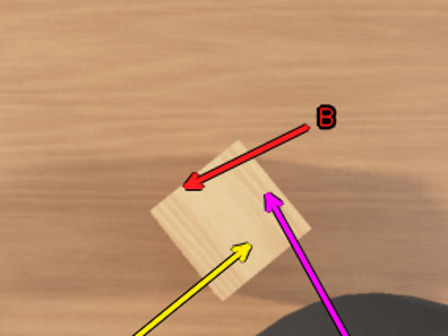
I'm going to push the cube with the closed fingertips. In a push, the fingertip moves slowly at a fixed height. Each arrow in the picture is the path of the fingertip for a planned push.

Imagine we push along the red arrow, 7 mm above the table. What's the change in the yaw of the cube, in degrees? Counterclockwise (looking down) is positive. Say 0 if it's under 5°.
36
